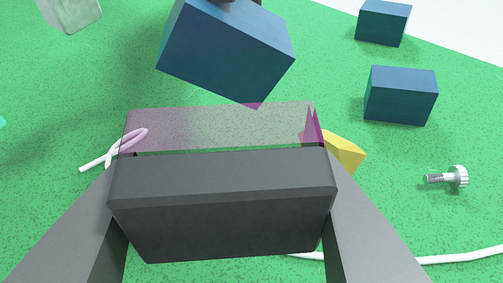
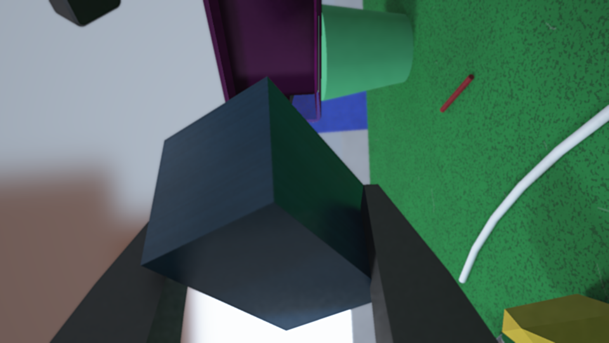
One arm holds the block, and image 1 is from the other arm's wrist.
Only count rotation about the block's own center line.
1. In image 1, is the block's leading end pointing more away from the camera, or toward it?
toward
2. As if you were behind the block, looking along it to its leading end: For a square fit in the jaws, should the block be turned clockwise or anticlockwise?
clockwise
